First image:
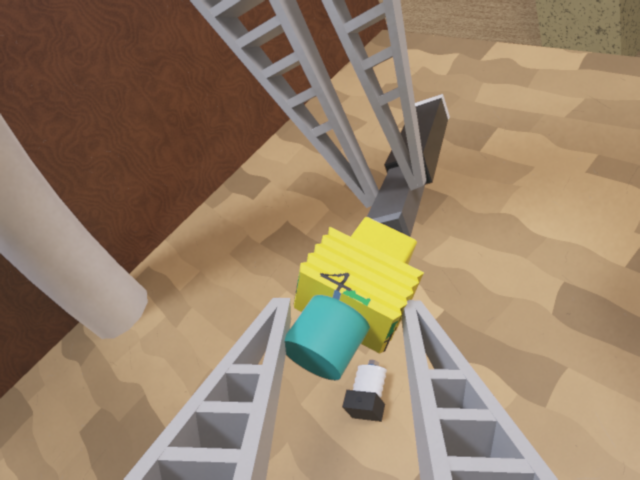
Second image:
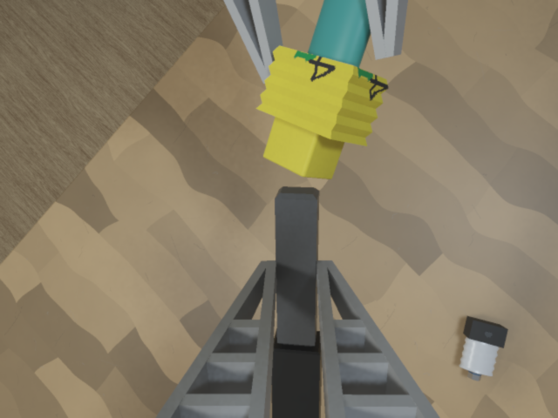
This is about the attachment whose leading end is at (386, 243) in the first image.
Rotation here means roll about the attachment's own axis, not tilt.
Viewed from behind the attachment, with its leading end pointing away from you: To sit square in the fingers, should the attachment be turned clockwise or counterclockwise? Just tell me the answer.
Counterclockwise

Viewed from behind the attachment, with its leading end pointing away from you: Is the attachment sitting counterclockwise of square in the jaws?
No

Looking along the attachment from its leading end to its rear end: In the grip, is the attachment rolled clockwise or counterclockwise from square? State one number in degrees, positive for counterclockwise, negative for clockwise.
11
